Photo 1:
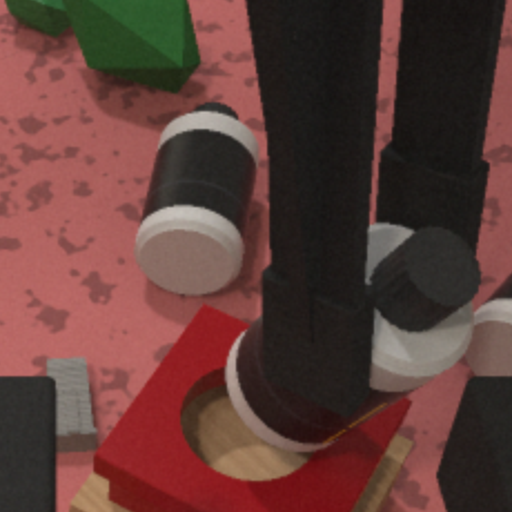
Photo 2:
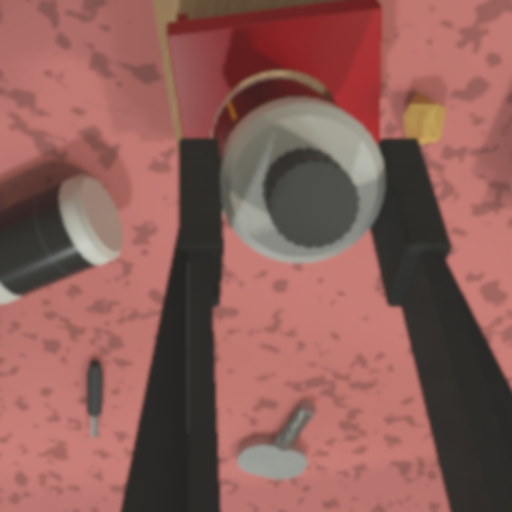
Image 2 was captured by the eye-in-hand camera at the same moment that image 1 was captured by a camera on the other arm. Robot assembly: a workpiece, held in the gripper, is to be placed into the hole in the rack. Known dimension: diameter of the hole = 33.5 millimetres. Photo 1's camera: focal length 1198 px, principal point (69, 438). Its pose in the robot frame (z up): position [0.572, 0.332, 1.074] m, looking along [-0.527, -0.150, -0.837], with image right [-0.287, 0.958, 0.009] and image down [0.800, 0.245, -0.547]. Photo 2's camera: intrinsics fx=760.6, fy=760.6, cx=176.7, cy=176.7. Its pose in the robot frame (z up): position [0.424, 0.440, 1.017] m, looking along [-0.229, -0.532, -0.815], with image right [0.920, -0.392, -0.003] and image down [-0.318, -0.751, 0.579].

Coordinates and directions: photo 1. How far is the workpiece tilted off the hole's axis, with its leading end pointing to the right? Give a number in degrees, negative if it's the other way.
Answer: -20
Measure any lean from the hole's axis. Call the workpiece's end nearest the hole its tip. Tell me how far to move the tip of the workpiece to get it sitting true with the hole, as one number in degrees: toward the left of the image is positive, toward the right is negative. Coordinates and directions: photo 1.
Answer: -20°
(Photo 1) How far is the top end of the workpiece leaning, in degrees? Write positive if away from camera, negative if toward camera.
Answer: -8°
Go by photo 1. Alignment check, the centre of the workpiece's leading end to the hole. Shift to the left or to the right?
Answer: Left
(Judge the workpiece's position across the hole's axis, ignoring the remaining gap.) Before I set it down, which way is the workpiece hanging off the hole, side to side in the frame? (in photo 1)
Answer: Right
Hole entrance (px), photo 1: (250, 420)
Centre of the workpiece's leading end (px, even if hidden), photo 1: (287, 387)
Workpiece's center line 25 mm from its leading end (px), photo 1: (341, 345)
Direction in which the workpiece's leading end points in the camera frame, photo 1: [-0.29, 0.32, 0.90]
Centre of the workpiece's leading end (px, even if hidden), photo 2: (273, 137)
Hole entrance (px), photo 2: (277, 125)
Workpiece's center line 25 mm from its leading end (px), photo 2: (286, 159)
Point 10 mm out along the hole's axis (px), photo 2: (281, 145)
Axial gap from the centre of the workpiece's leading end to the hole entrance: 15 mm
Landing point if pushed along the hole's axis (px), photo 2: (268, 107)
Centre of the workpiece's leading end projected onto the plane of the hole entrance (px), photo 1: (276, 425)
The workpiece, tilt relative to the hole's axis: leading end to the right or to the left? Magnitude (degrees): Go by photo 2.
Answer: 5° left
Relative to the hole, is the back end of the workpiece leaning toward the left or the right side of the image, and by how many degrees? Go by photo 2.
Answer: Toward the right side, 5 degrees
